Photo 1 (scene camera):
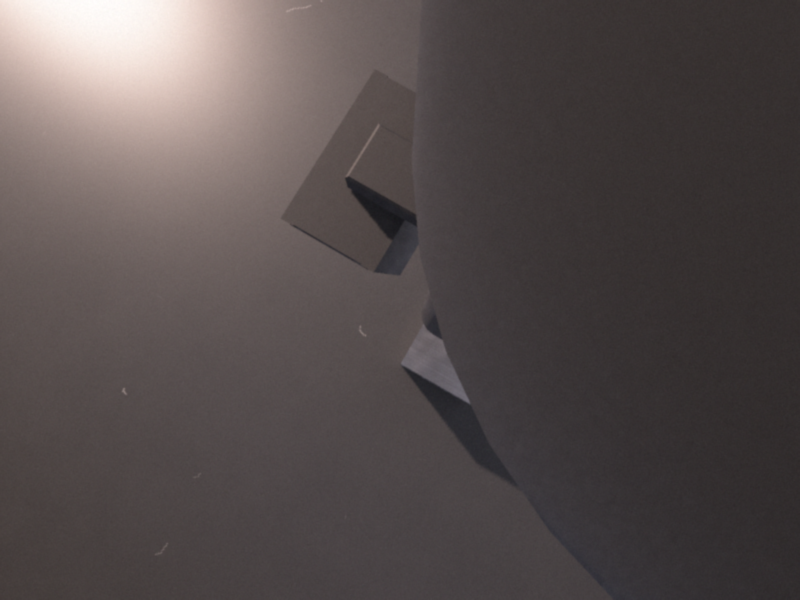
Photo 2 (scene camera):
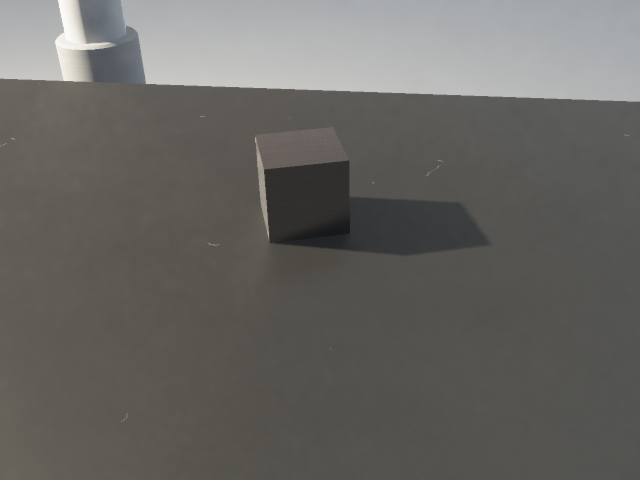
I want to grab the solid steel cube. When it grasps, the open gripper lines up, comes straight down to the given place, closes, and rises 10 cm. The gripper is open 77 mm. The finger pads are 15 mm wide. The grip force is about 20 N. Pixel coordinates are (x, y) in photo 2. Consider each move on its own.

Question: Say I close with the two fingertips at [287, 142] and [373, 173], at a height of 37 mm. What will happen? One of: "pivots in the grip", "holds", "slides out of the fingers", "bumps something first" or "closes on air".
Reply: slides out of the fingers

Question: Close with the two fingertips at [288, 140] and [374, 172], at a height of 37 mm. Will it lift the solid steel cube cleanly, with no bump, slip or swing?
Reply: No.

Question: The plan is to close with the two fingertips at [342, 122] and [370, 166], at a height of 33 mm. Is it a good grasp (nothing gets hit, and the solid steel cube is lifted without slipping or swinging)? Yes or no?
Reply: No
